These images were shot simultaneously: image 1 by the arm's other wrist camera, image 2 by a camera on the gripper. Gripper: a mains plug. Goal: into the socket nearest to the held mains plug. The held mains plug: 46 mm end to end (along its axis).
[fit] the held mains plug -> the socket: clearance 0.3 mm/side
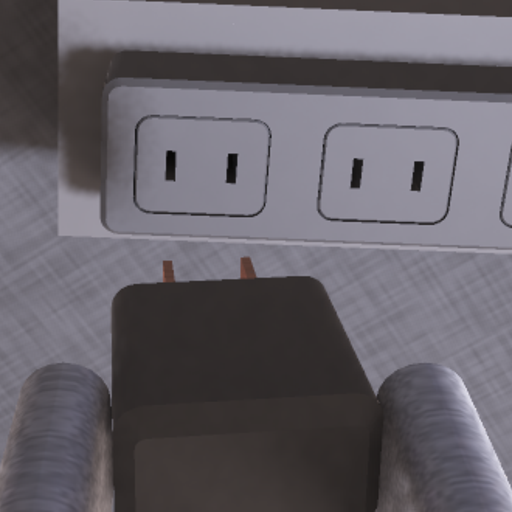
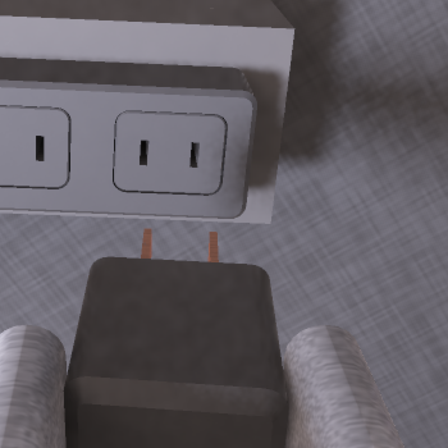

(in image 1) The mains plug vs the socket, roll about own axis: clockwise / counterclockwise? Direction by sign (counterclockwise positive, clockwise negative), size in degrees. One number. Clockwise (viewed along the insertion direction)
3
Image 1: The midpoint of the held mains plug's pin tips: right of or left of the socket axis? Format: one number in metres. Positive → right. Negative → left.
0.000
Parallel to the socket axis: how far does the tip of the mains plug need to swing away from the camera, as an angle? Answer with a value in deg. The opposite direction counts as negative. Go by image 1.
-3
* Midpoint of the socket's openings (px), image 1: [201, 167]
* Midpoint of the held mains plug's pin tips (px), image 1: [206, 275]
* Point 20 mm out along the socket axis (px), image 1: [203, 214]
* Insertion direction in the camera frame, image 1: [0.00, -0.30, 0.95]
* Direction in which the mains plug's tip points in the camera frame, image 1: [-0.09, -0.24, 0.97]
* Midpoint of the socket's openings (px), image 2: [169, 153]
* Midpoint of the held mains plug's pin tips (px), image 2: [180, 242]
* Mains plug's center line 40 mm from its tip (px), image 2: [174, 408]
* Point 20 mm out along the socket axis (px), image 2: [174, 192]
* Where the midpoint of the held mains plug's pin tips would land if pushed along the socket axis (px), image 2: [169, 153]
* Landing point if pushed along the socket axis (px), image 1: [201, 167]
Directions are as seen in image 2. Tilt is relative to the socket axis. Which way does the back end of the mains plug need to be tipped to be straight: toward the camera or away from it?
The back end needs to be tipped toward the camera.
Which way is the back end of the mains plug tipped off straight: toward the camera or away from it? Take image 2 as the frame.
The back end is tipped away from the camera.
